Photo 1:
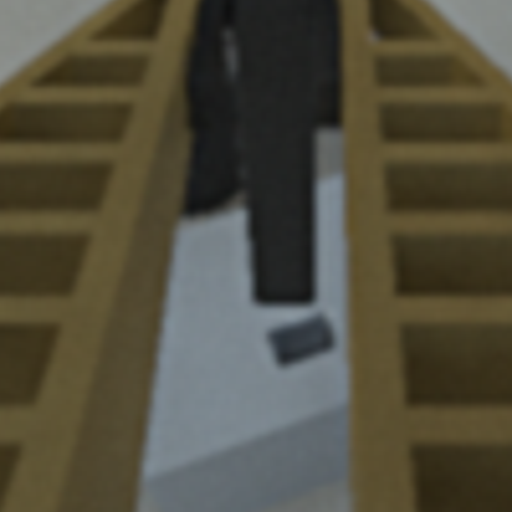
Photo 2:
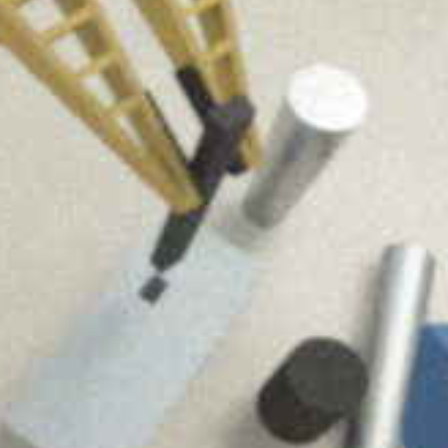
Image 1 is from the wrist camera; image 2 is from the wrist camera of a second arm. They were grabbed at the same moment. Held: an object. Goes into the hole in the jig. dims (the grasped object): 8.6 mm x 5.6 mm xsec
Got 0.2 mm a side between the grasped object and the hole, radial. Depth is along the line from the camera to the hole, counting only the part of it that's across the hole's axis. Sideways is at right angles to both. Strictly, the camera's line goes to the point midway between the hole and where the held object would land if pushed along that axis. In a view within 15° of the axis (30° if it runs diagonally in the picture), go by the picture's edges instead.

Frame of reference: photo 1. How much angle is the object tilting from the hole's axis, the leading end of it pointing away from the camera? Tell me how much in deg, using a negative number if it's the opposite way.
-2

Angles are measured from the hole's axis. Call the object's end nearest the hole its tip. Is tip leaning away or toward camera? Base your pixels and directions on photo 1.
toward

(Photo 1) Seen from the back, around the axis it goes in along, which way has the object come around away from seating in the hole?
Clockwise

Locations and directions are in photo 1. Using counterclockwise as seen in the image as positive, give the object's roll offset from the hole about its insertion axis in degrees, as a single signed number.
-19

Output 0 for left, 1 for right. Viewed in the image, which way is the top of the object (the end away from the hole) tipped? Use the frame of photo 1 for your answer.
1

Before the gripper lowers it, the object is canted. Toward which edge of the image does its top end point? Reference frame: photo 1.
Right
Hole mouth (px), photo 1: [303, 338]
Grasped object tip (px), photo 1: [284, 287]
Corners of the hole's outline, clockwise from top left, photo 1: [266, 331], [325, 309], [339, 346], [279, 368]
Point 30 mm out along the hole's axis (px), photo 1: [277, 238]
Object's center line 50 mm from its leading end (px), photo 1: [274, 44]
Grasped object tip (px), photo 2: [165, 259]
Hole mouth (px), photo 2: [153, 289]
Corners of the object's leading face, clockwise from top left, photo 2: [147, 259], [172, 243], [184, 259], [159, 275]
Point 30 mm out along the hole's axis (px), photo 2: [175, 239]
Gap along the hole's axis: 17.2 mm
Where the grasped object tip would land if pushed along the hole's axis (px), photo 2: [154, 286]
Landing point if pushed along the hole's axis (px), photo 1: [299, 341]

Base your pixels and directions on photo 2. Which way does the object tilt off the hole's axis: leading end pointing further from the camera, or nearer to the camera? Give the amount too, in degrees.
Further, 7 degrees

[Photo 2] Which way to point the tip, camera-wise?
Toward the camera.
